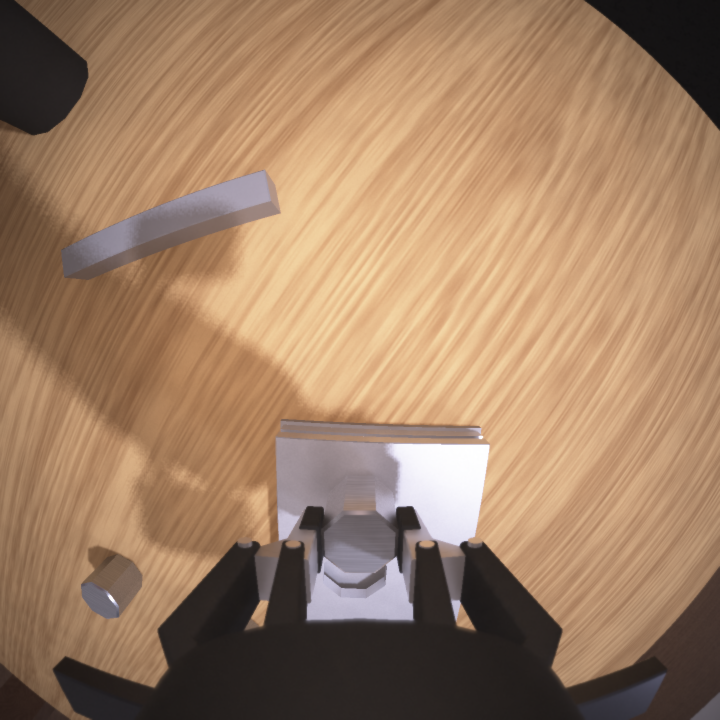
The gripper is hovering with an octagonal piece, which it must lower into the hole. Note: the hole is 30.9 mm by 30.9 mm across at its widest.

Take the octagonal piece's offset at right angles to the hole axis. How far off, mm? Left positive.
-3 mm
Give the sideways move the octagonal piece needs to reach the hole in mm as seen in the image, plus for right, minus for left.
-3 mm
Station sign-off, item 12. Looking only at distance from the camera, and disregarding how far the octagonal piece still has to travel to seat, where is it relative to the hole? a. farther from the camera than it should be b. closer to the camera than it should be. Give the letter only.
b
